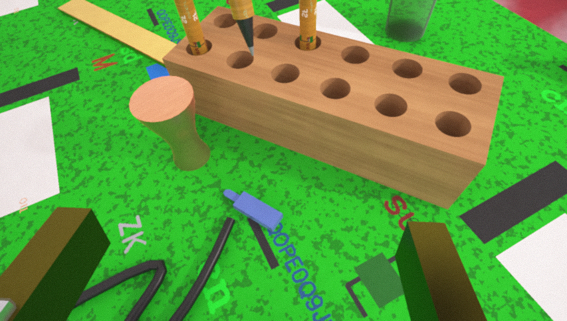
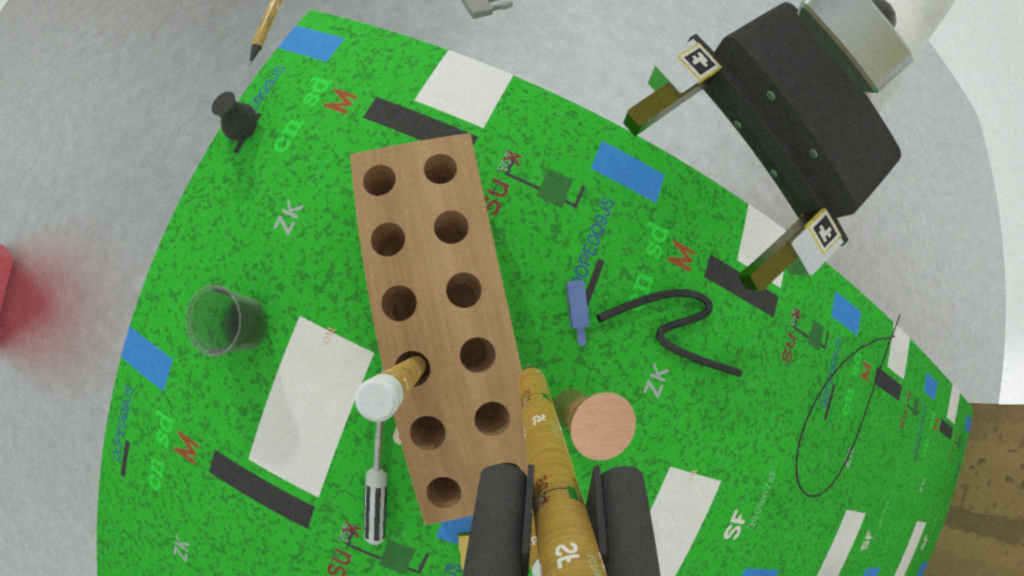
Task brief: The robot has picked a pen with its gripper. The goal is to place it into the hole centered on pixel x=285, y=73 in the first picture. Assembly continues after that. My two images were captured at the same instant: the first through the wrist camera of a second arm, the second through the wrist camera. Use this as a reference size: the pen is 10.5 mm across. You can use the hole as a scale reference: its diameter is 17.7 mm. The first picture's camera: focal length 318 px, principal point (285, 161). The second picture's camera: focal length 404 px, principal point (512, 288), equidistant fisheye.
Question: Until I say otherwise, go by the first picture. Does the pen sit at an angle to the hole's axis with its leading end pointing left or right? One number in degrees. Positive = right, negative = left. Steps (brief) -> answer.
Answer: Leading end at (252, 55)
20 mm back along its center line: (243, 15)
If it were straight, that would be at (246, 20)
The difference has a component of 2.8 px left
At about 2.09 px/mm, that's 2.8 / 2.09 = 1.3 mm
Its rear end leans asin(1.3 / 20) = 4° that way, so its leading end points right
=> 4

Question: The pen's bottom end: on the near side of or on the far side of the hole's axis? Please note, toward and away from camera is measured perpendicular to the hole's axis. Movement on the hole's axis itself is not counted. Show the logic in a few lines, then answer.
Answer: Leading end at (252, 55), hole at (285, 73)
Gap along the axis ≈ 24.3 mm
Pushed straight in, it lands at (258, 89)
Its miss has a component of 13.2 px to the near side
Scale that way ≈ 1.15 px/mm
Offset = 13.2 / 1.15 = 11.5 mm
=> near side

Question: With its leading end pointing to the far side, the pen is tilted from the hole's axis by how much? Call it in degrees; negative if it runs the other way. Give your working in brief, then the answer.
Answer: If it were straight, the pen would be seen about 53° from end-on
It's seen about 68° from end-on
Its rear end leans 68 - 53 = 15° to the far side, so its leading end points to the near side
=> -15
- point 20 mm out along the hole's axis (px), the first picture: (283, 44)
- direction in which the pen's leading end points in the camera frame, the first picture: [0.15, 0.74, 0.66]
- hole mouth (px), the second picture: (477, 355)
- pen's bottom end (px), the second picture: (528, 365)
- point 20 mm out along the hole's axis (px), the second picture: (481, 357)
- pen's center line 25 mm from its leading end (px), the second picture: (532, 384)
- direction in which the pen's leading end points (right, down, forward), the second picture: [-0.02, -0.11, 0.99]
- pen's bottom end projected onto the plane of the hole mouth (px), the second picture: (518, 362)
